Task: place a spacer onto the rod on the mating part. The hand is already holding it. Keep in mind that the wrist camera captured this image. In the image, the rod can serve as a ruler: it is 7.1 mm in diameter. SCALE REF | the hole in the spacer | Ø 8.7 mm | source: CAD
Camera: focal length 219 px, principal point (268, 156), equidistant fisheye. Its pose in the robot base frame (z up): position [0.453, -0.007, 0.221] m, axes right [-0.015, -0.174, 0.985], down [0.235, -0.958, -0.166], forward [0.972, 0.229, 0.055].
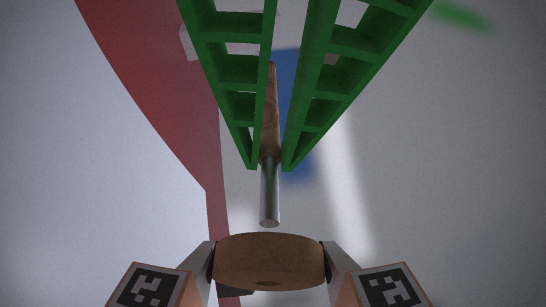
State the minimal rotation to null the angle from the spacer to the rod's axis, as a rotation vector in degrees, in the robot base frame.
[-2, 1, -1]

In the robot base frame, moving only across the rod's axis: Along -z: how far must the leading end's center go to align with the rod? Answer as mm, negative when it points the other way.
-0.2

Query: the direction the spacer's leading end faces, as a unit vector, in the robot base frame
[0.50, 0.85, 0.19]

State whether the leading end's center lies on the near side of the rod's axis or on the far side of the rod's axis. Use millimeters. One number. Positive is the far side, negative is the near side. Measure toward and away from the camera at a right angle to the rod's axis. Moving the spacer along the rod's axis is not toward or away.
2.2

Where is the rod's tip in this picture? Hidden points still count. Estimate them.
(269, 223)

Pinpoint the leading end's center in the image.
(269, 252)

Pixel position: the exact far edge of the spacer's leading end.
(269, 265)

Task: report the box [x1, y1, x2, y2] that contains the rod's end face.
[259, 219, 279, 228]

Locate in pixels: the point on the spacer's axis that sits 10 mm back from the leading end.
(268, 280)

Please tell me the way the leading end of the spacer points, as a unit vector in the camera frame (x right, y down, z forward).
[0.03, -0.73, 0.69]

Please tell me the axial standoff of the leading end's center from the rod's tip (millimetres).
9.8

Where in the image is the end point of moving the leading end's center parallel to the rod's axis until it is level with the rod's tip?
(269, 226)

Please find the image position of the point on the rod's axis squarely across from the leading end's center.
(269, 250)
